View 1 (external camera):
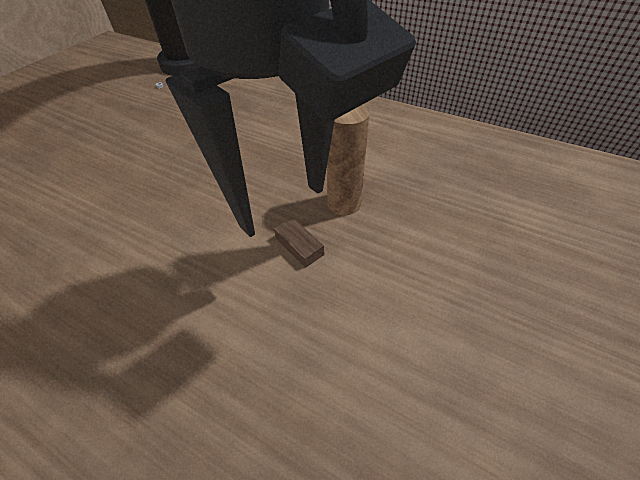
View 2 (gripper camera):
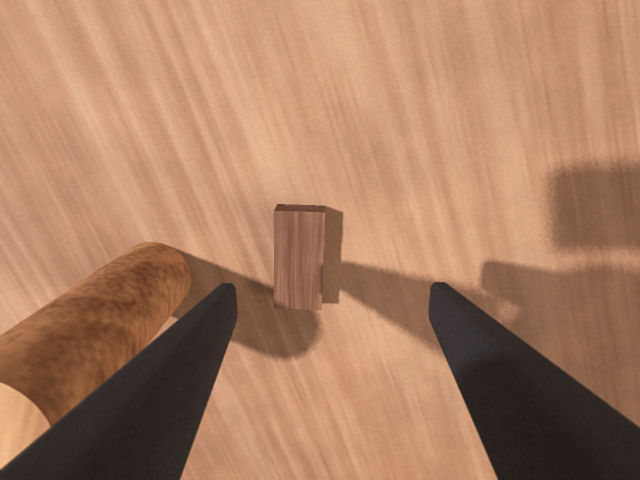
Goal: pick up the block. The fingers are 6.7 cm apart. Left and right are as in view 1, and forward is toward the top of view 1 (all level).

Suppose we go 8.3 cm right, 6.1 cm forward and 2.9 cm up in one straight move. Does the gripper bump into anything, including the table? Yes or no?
Yes
